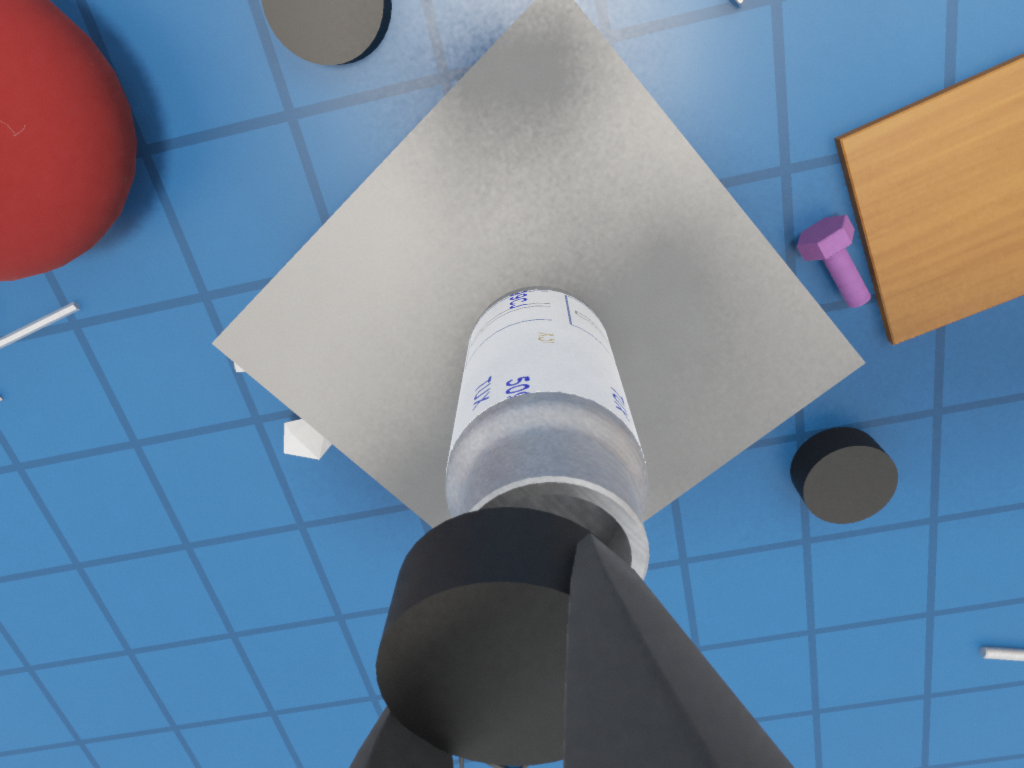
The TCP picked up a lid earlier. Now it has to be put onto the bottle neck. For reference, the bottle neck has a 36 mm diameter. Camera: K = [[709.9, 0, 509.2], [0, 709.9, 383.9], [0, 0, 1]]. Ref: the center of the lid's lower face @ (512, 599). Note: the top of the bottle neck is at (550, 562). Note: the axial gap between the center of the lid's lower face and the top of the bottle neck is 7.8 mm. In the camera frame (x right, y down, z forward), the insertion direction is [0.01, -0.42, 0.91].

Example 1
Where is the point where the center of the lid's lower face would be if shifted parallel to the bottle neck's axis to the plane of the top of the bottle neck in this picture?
(513, 569)

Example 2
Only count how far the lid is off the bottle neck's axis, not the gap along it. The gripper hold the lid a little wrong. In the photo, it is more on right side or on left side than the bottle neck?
Left side

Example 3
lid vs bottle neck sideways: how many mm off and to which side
6.9 mm, left

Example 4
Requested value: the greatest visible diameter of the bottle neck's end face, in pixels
189 px

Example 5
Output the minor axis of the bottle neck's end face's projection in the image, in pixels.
151 px

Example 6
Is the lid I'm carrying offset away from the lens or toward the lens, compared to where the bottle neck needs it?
It's offset away from the lens.

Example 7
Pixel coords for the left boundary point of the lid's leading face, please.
(397, 597)

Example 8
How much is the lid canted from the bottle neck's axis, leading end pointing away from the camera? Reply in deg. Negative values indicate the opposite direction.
-3

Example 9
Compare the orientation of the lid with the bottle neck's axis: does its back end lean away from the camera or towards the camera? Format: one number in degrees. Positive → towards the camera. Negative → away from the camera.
-3

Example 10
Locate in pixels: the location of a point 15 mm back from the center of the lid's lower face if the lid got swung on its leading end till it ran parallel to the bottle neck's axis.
(511, 667)

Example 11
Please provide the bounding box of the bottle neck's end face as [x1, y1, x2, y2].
[456, 482, 645, 633]

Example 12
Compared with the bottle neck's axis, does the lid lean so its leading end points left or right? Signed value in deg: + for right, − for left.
+2

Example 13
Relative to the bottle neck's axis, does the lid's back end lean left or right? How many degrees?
Left, 2 degrees

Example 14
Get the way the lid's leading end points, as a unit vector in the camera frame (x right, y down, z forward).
[0.05, -0.47, 0.88]

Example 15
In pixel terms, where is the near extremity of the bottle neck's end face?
(550, 482)
